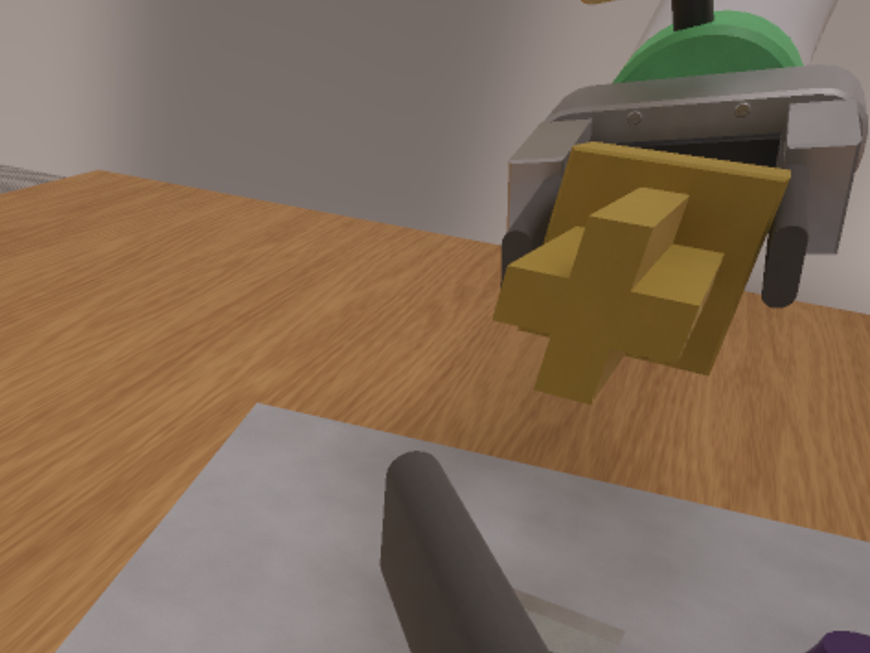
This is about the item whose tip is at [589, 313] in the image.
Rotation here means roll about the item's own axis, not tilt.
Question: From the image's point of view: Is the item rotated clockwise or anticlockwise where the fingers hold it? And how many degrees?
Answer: 12° clockwise
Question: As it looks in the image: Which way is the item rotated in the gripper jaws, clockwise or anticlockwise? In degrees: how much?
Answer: 12° clockwise
